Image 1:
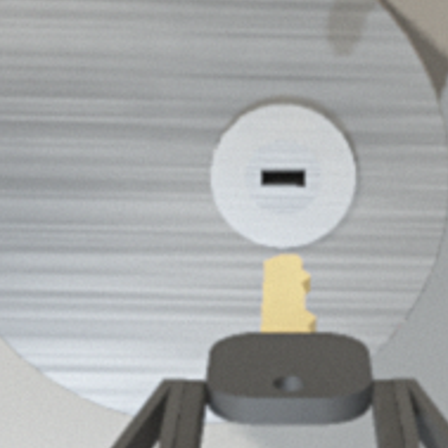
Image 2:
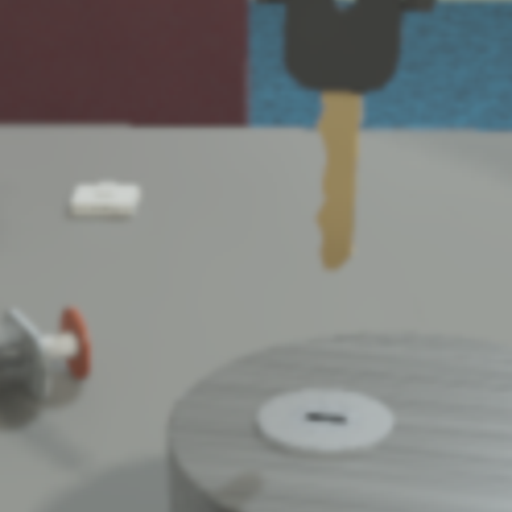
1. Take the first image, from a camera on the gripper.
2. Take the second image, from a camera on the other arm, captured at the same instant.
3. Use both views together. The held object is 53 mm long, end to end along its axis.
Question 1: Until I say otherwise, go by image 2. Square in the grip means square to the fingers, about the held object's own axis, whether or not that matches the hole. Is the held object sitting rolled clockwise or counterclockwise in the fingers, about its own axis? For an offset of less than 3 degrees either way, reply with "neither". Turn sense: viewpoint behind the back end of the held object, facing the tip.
neither
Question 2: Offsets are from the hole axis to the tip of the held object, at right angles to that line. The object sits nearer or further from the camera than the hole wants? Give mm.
Further, 6.8 mm.
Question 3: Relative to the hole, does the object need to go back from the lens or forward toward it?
Forward toward the lens, 6.8 mm.
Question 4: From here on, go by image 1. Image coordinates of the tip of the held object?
x=289, y=262
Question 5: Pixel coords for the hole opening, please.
x=283, y=177
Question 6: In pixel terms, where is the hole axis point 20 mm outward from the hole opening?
x=284, y=207
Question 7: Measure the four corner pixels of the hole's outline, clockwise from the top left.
x=260, y=168, x=306, y=169, x=305, y=186, x=260, y=185
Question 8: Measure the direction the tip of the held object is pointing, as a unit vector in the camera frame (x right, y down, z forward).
[0.00, -0.40, 0.92]
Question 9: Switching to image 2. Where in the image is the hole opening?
x=325, y=418
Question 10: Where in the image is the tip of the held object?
x=331, y=268
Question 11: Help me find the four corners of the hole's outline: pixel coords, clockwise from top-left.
x=305, y=412, x=347, y=416, x=345, y=423, x=303, y=419
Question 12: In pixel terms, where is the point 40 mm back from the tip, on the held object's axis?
x=342, y=49
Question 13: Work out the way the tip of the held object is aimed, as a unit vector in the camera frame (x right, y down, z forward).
[-0.02, 0.92, 0.40]
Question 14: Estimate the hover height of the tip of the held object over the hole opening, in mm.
27.6 mm
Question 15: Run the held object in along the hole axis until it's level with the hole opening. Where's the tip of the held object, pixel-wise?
x=327, y=402
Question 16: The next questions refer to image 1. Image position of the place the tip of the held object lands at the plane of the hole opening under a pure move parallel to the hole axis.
x=286, y=215
